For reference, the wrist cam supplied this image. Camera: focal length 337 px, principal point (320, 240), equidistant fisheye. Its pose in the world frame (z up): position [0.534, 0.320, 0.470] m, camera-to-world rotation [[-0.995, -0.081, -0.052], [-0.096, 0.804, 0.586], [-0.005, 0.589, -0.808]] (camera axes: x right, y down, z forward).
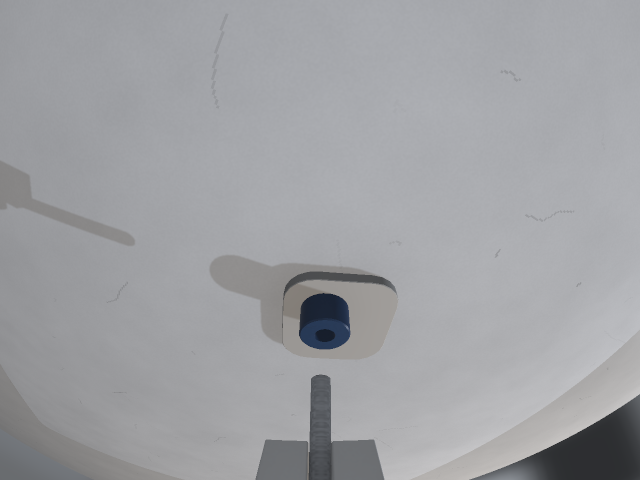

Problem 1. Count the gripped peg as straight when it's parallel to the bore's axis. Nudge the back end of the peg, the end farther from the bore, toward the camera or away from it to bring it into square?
Toward the camera
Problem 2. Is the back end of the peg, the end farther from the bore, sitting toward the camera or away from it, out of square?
Away from it
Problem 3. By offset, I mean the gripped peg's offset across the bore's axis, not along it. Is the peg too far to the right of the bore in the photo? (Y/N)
N
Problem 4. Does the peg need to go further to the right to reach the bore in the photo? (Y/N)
Y
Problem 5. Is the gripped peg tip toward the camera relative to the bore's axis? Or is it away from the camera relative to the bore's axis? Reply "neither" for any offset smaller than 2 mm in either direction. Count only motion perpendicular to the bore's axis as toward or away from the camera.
neither
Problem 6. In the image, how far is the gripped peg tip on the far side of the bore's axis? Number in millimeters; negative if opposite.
-0.1
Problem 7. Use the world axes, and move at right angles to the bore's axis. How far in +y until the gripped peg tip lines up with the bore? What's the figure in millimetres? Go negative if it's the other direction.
0.0
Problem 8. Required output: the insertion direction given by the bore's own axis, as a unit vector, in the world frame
[0.00, 0.00, -1.00]
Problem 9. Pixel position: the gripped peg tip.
(320, 378)
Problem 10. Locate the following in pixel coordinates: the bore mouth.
(324, 335)
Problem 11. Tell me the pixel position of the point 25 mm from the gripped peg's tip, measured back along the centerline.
(320, 469)
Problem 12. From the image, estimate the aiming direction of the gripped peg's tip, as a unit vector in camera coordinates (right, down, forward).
[0.01, -0.64, 0.77]
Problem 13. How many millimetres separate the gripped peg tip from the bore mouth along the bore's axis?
14.8 mm
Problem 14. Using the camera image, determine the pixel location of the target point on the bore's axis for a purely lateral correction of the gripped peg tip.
(324, 378)
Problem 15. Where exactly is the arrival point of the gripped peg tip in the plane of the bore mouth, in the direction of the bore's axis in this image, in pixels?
(321, 335)
